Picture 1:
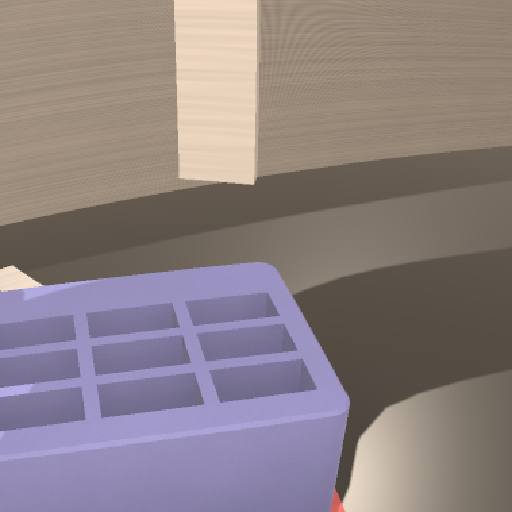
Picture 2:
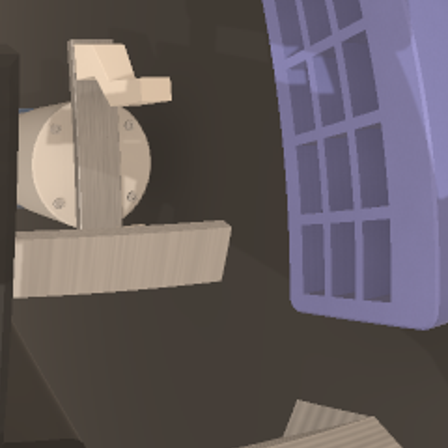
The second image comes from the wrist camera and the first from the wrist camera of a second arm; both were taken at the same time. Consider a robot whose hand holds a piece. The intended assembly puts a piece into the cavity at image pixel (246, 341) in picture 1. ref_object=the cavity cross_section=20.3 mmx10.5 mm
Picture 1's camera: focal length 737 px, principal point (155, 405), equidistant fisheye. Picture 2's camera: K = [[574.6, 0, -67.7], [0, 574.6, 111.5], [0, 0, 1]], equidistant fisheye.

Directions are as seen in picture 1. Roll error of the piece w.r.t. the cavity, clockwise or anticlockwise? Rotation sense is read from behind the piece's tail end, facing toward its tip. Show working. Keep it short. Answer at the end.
Across its tip, its midline runs from (181, 175) to (255, 181)
Matched to the cavity, that would run from (181, 181) to (254, 175)
So it's rolled about 24° clockwise
So: Clockwise
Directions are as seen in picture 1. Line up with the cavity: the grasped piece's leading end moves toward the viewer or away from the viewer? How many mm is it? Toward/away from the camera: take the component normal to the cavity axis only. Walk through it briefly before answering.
Picture 1: tip at (218, 178), cavity at (246, 341)
Picture 2: tip at (223, 250), cavity at (343, 260)
Let g be the gap along the axis, d the offset away from picture 1's camera, and s the offset to the right in picture 1
s ≈ -6.3 mm
In picture 1 it looks 30.6 mm out along the axis: 0.81 g + 0.58 d + 0.01 s = 30.6
In picture 2 it looks 28.8 mm out along the axis: 0.75 g - 0.62 d + 0.24 s = 28.8
Solving: g = 39.0 mm, d = -1.7 mm
So: Away, 1.7 mm
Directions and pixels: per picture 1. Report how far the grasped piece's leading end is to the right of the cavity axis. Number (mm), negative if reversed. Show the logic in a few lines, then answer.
Tip at (218, 178), cavity at (246, 341)
Gap along the axis ≈ 39.0 mm
Pushed straight in, it lands at (217, 345)
Its miss has a component of 29.0 px to the left
Scale that way ≈ 4.6 px/mm
Offset = 29.0 / 4.6 = 6.3 mm
So: -6.3
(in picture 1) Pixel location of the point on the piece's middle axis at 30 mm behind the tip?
(217, 21)
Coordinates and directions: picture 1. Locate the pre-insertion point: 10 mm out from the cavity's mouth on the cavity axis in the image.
(248, 303)
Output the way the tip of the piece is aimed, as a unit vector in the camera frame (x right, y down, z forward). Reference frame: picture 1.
[0.04, 0.76, 0.65]
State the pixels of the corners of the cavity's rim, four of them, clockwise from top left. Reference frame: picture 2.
(329, 223), (354, 221), (355, 299), (331, 296)
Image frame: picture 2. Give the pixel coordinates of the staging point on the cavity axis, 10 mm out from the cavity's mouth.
(315, 264)
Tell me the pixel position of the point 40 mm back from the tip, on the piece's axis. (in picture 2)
(64, 262)
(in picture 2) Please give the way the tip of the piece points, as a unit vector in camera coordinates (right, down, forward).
[1.00, 0.00, 0.02]
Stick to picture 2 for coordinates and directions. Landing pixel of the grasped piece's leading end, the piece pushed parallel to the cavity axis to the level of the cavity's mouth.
(341, 235)
